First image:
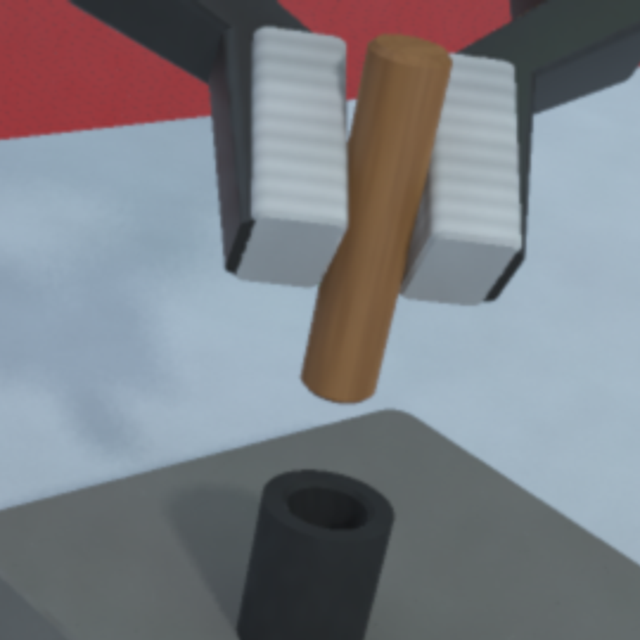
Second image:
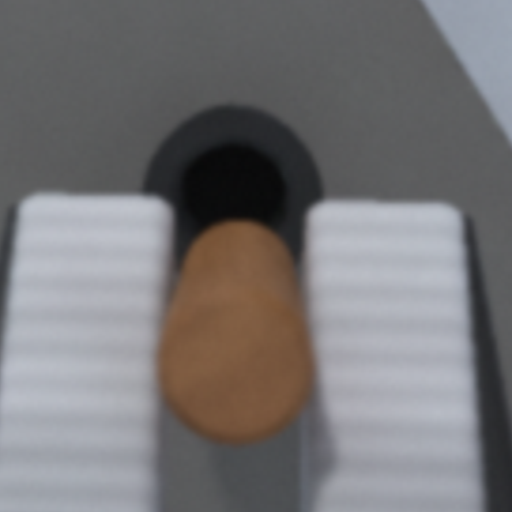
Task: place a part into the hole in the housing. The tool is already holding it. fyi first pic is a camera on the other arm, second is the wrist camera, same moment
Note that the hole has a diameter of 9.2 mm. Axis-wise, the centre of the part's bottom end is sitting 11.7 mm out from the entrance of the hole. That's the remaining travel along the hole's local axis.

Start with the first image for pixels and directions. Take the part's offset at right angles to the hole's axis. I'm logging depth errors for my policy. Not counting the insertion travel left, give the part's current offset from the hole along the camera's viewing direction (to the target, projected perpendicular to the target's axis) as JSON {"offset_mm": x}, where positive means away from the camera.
{"offset_mm": 4.4}

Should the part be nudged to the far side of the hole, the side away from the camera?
No
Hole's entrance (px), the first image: [328, 504]
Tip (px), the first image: [336, 388]
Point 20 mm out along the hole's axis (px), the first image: [365, 337]
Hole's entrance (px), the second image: [232, 200]
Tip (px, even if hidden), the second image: [238, 276]
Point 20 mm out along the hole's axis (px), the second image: [231, 223]
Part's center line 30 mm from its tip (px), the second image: [236, 347]
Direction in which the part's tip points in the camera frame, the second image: [0.04, -0.01, 1.00]
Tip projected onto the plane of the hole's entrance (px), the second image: [238, 258]
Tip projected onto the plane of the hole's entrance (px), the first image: [316, 481]

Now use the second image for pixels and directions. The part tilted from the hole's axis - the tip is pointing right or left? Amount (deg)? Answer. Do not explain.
0°

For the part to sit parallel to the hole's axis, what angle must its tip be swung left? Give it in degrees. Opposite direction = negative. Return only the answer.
0
